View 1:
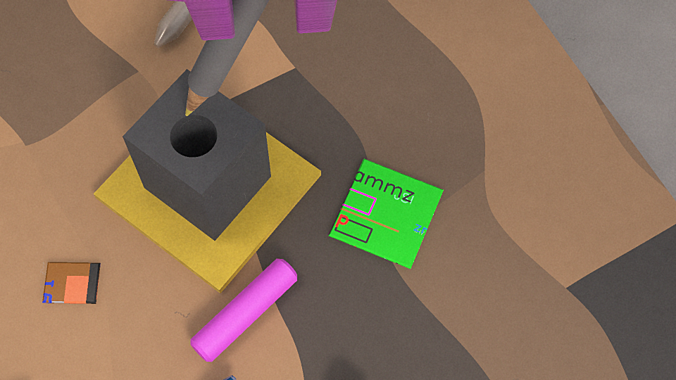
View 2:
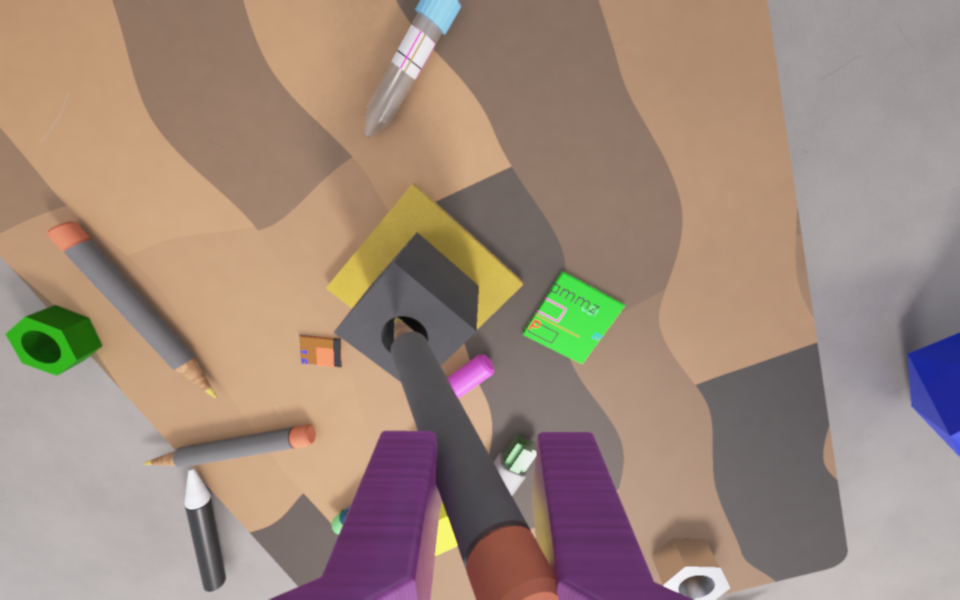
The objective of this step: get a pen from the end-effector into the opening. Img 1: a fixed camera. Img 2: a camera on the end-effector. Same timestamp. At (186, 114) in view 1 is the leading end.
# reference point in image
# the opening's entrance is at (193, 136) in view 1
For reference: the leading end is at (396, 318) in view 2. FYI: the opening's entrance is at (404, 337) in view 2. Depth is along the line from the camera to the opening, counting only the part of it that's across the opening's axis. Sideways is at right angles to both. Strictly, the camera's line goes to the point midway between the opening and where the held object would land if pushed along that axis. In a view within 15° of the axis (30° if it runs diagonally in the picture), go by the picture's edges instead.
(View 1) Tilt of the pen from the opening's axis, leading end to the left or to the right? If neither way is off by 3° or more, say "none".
left

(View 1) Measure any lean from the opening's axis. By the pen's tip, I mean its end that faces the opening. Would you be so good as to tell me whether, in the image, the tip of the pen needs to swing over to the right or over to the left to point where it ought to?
It needs to swing 21° over to the right.

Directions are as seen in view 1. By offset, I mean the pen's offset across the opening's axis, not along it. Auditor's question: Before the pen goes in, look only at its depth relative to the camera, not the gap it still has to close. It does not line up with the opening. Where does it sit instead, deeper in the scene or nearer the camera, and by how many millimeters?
Deeper in the scene, 8 mm

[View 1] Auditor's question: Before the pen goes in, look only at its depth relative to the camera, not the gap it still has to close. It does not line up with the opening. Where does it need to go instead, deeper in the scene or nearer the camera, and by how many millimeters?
Nearer the camera, 8 mm
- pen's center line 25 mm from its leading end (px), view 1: (206, 77)
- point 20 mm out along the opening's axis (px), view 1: (186, 107)
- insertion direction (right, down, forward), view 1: [-0.01, 0.39, 0.92]
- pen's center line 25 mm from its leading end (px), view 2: (412, 354)
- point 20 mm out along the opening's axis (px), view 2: (391, 369)
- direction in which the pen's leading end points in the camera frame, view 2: [-0.35, -0.34, 0.87]
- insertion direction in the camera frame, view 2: [0.02, -0.37, 0.93]
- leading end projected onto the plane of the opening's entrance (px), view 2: (397, 317)
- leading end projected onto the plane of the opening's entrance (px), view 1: (187, 116)
